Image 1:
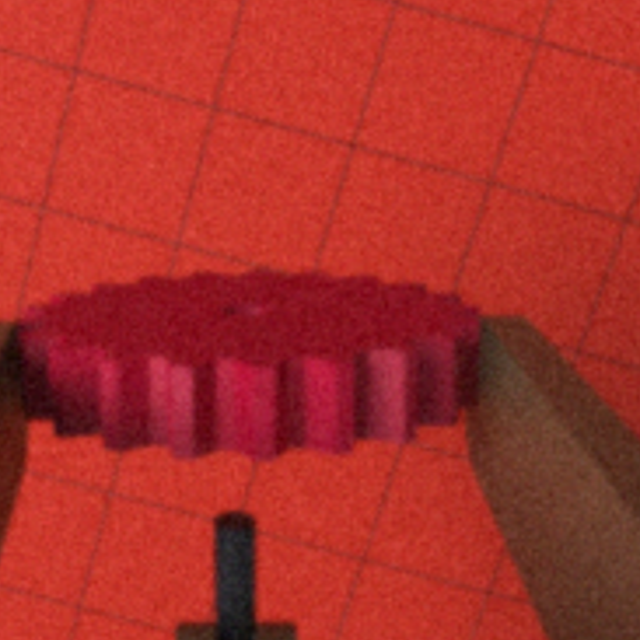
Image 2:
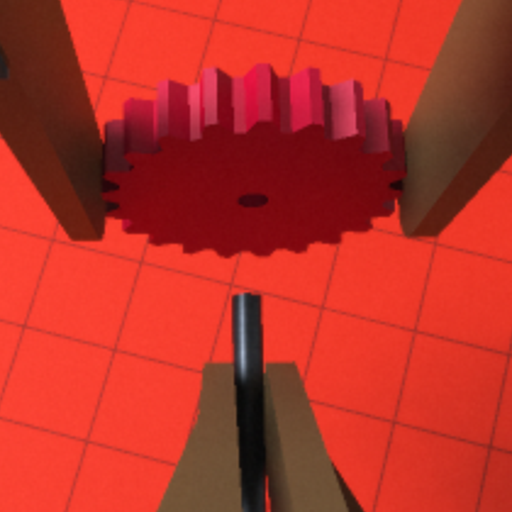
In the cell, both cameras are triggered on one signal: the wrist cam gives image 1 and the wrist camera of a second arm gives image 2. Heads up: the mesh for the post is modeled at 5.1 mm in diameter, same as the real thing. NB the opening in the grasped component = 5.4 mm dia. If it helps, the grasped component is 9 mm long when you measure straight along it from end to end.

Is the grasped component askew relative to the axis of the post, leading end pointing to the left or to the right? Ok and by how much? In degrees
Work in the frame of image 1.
1° right
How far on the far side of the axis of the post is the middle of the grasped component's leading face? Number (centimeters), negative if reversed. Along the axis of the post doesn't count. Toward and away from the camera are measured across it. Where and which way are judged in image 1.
-0.01
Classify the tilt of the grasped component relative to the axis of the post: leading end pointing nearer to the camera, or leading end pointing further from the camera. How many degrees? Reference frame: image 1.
6° nearer
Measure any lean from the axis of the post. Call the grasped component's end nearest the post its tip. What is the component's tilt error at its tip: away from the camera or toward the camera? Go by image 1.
The tip is off by 6° toward the camera.
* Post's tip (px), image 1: (235, 520)
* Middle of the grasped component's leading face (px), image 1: (246, 388)
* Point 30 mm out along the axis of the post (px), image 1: (234, 274)
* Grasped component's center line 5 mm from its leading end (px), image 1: (245, 345)
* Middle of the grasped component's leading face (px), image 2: (252, 200)
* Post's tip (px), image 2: (246, 296)
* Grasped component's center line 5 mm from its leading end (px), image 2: (251, 173)
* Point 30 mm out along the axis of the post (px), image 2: (243, 126)
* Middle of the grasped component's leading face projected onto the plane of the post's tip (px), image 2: (254, 296)
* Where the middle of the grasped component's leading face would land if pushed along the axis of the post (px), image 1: (246, 520)
